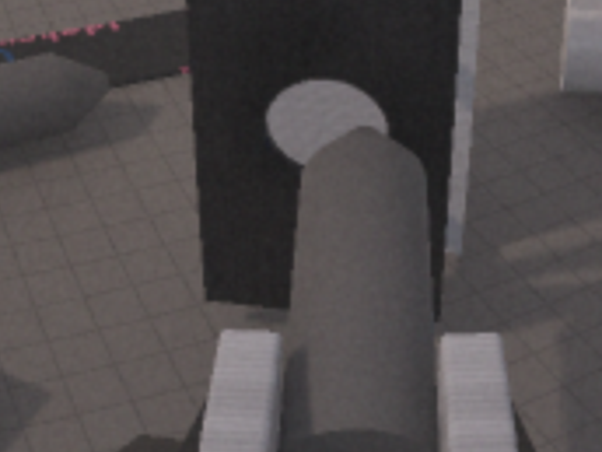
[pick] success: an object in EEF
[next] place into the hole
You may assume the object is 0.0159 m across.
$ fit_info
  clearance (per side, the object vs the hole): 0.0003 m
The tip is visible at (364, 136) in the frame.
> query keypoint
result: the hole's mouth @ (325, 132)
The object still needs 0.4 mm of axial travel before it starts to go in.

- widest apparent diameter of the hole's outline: 122 px
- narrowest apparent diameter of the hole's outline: 95 px
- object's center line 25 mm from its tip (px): (362, 268)
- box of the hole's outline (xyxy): [265, 83, 386, 179]
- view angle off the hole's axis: 36°
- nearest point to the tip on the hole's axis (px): (325, 134)
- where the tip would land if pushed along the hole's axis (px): (364, 135)
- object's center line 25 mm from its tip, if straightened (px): (341, 258)

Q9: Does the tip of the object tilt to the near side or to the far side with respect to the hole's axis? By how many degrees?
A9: near side, 3°

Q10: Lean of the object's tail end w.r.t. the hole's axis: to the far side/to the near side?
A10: far side

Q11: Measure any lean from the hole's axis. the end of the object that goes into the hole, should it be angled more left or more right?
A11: right
